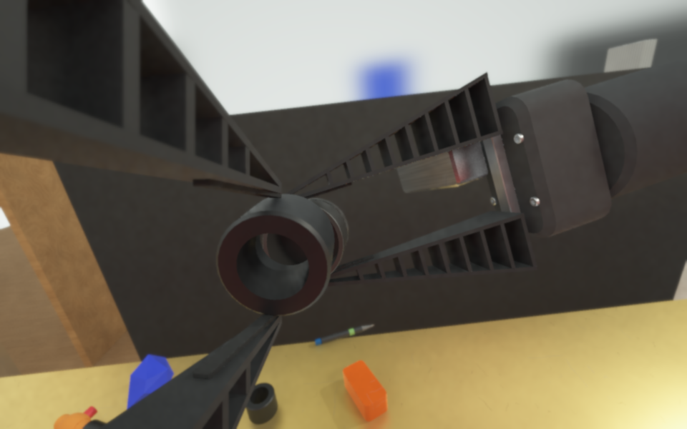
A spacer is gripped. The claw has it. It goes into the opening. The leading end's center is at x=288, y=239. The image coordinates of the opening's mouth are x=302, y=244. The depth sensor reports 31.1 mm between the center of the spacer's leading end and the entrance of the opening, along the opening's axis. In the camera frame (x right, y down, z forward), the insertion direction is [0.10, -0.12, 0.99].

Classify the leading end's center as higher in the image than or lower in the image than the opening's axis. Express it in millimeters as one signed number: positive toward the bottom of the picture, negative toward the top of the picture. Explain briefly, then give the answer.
Leading end at x=288, y=239, opening at x=302, y=244
Gap along the axis ≈ 31.1 mm
Pushed straight in, it lands at x=306, y=225
Its miss has a component of 18.6 px toward the top of the picture
Scale that way ≈ 2.01 px/mm
Offset = 18.6 / 2.01 = 9.3 mm
=> -9.3
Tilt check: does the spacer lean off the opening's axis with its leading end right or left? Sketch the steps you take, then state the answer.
Leading end at x=288, y=239
20 mm back along its center line: x=275, y=262
If it were straight, that would be at x=270, y=252
The difference has a component of 4.5 px right
At about 3.15 px/mm, that's 4.5 / 3.15 = 1.4 mm
Its back end leans asin(1.4 / 20) = 4° that way, so its leading end points left
=> Left
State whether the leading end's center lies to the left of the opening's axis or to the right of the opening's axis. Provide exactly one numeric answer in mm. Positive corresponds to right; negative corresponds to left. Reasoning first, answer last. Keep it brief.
Leading end at x=288, y=239, opening at x=302, y=244
Gap along the axis ≈ 31.1 mm
Pushed straight in, it lands at x=306, y=225
Its miss has a component of 4.2 px right
Scale that way ≈ 2.01 px/mm
Offset = 4.2 / 2.01 = 2.1 mm
=> 2.1
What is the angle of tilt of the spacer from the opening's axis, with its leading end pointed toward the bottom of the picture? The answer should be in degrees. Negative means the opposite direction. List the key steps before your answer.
Leading end at x=288, y=239
20 mm back along its center line: x=275, y=262
If it were straight, that would be at x=270, y=252
The difference has a component of 9.6 px toward the bottom of the picture
At about 3.15 px/mm, that's 9.6 / 3.15 = 3.0 mm
Its back end leans asin(3.0 / 20) = 9° that way, so its leading end points toward the top of the picture
=> -9
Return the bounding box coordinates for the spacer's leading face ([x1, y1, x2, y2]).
[242, 194, 334, 280]
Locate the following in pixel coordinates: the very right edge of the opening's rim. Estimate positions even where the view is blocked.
x=338, y=245
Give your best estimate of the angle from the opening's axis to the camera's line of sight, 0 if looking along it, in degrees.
19
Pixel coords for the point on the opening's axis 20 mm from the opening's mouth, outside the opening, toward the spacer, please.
x=291, y=255
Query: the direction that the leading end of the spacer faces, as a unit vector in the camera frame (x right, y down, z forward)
[0.03, -0.28, 0.96]
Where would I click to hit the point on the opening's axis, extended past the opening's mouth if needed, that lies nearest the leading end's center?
x=283, y=262
